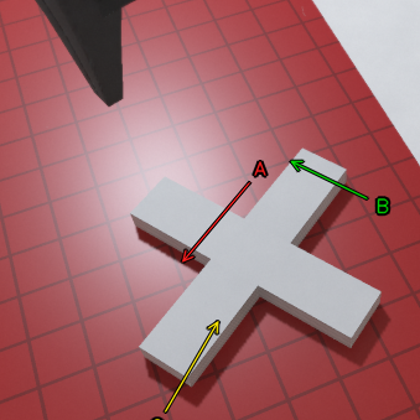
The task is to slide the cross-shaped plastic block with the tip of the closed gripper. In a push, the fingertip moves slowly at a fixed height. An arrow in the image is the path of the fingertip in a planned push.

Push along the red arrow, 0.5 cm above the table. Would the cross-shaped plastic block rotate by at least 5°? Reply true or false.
true
